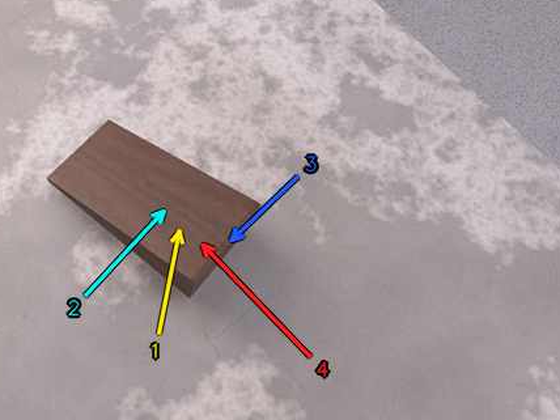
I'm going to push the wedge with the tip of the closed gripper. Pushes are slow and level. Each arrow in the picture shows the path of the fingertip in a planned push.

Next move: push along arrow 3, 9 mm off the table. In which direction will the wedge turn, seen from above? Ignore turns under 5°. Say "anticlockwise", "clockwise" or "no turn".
clockwise
